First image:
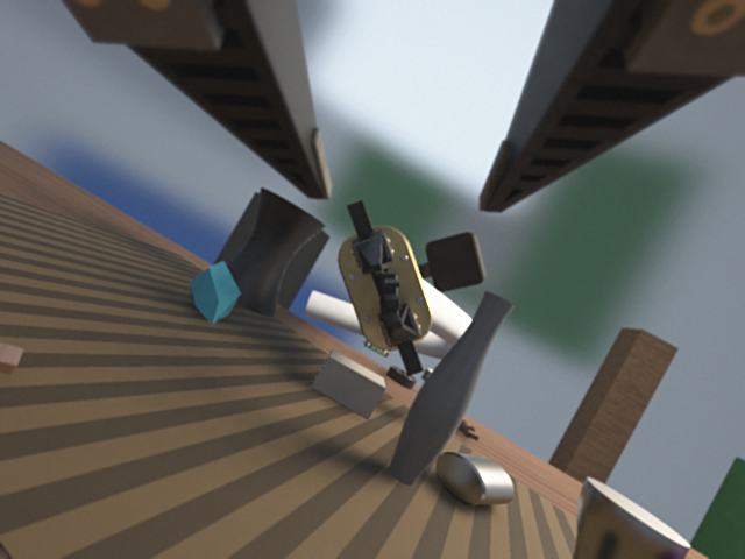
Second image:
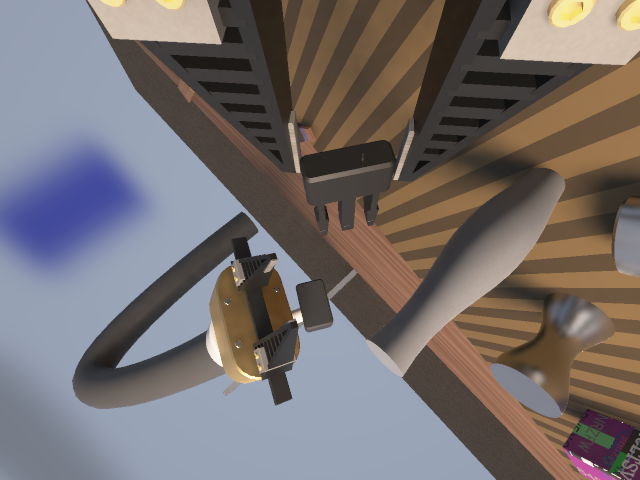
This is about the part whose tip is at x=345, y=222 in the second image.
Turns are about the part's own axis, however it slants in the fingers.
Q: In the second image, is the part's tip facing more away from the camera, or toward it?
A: away
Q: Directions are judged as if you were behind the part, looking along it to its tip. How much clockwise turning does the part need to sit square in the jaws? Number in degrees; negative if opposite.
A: 17.1
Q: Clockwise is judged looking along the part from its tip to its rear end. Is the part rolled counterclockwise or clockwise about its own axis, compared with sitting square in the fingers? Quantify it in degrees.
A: clockwise, 17.1 deg
